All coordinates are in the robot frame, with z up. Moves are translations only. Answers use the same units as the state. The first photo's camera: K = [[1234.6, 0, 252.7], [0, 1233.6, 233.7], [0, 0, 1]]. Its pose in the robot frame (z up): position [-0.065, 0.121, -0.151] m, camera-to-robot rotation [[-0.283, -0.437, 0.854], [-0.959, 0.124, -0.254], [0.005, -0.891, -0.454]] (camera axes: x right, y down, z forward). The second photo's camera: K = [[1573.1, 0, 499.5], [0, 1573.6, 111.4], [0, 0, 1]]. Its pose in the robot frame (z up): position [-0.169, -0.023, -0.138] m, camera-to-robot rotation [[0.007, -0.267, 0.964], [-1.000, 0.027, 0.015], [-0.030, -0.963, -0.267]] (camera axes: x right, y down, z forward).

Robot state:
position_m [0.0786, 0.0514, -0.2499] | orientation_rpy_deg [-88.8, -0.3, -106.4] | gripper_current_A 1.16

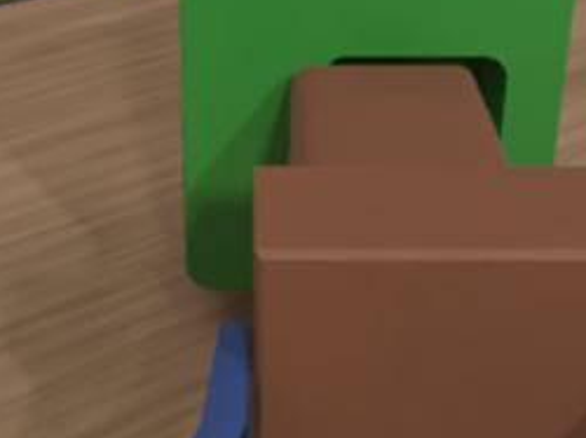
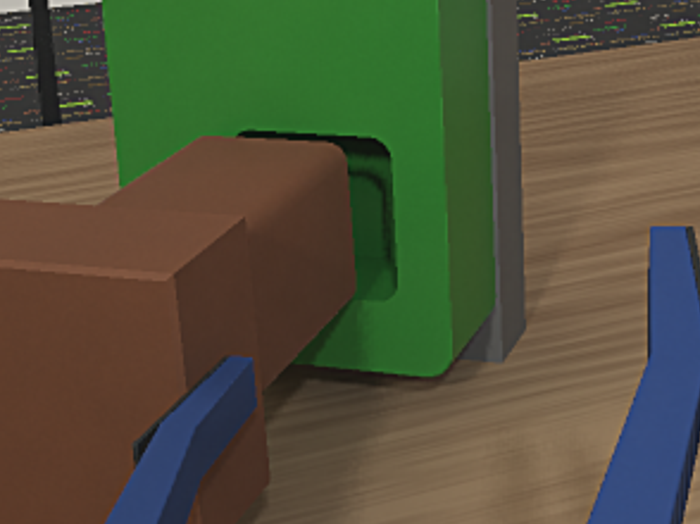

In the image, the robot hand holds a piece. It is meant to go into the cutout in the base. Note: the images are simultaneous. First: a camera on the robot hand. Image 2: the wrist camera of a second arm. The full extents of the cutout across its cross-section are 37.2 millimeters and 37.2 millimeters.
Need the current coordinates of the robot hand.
[0.0786, 0.0514, -0.2499]

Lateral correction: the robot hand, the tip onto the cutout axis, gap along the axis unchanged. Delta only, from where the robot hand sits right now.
[-0.0020, -0.0067, -0.0008]
